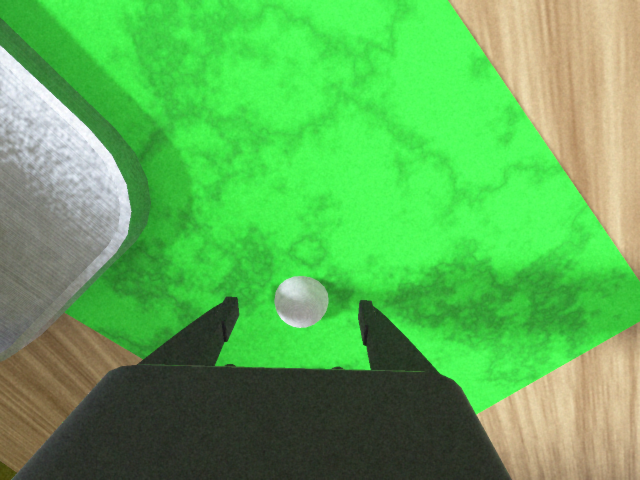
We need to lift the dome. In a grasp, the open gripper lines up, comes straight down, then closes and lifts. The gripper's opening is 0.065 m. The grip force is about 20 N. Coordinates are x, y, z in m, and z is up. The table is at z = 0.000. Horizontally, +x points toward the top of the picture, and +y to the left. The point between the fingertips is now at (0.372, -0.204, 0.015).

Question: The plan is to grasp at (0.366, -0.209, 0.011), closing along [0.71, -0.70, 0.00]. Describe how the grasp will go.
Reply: It slips out of the fingers as they lift.
